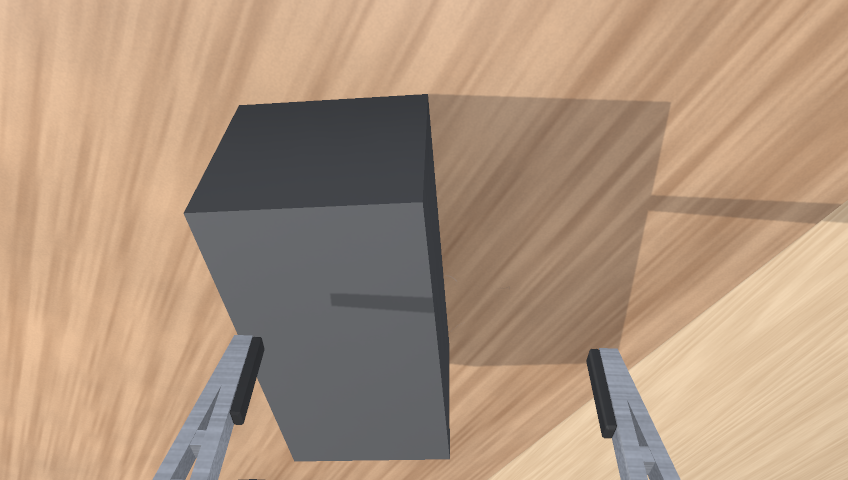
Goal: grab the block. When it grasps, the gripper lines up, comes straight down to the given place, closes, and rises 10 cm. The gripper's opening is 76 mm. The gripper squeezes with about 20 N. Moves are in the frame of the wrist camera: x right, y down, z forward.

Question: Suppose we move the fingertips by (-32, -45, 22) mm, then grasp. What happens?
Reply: It's held firmly, and lifts cleanly.

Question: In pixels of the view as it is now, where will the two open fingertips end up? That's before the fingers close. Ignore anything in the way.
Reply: (169, 163) and (448, 172)

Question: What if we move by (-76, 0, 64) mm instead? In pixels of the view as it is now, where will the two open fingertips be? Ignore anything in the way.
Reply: (91, 310) and (314, 318)

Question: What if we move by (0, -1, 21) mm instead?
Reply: (283, 324) and (566, 334)

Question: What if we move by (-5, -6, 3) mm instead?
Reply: (247, 314) and (564, 325)
